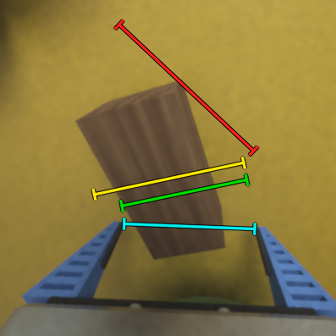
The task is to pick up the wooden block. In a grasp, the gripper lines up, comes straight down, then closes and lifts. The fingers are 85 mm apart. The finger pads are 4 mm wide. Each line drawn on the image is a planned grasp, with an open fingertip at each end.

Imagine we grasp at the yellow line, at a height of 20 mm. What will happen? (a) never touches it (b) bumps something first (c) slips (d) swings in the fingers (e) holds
e
